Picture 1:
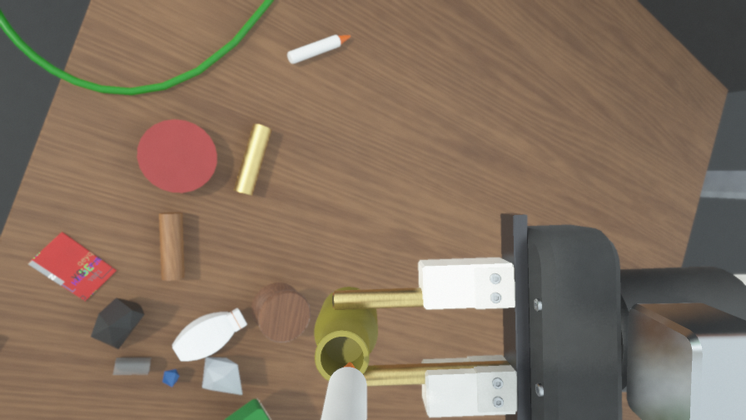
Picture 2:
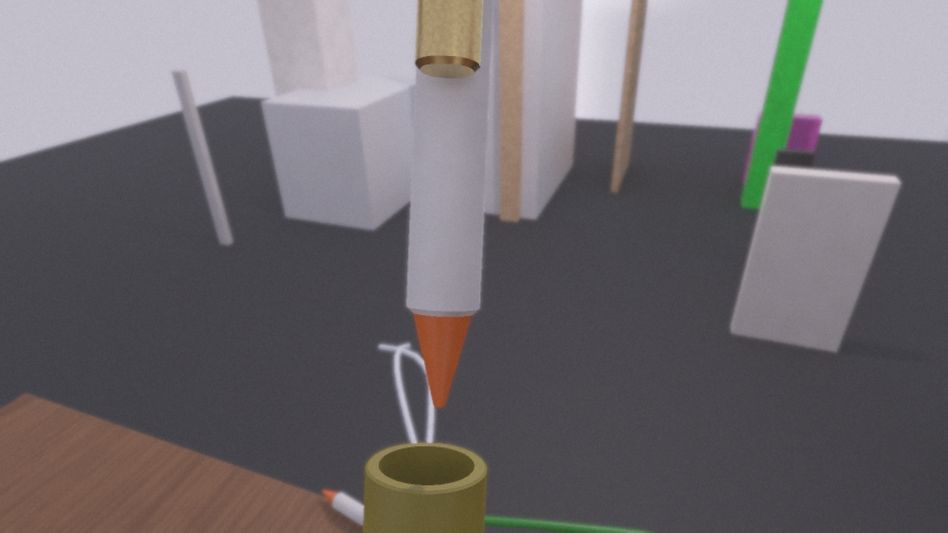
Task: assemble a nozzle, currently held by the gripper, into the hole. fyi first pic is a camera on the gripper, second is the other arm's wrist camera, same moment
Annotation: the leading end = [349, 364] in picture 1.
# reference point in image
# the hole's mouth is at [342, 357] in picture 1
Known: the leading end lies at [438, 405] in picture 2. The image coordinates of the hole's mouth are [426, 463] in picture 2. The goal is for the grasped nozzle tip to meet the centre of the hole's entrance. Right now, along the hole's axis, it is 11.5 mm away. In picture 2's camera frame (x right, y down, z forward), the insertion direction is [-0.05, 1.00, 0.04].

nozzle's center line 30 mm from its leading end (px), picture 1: [345, 406]
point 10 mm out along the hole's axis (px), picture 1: [340, 368]
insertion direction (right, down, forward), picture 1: [-0.01, -0.03, 1.00]
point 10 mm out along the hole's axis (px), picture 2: [429, 407]
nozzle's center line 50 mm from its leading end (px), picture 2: [451, 104]
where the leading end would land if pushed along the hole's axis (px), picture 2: [435, 473]
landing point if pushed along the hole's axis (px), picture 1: [351, 352]

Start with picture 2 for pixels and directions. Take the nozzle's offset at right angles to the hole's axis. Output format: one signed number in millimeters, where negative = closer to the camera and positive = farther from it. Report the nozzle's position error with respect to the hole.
-3.7

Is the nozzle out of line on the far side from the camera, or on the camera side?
On the camera side, 3.7 mm.

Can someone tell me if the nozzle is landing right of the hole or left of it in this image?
It's landing right of it.

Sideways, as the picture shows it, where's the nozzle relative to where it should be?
Too far right
